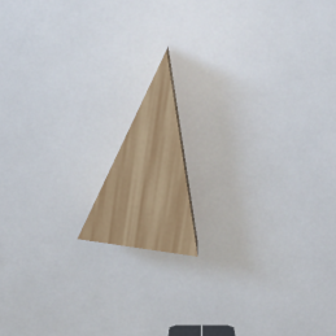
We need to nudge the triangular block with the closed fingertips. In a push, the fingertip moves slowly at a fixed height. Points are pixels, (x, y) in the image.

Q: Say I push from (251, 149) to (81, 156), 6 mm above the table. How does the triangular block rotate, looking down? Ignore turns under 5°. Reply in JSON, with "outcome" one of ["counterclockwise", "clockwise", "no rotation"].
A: {"outcome": "counterclockwise"}
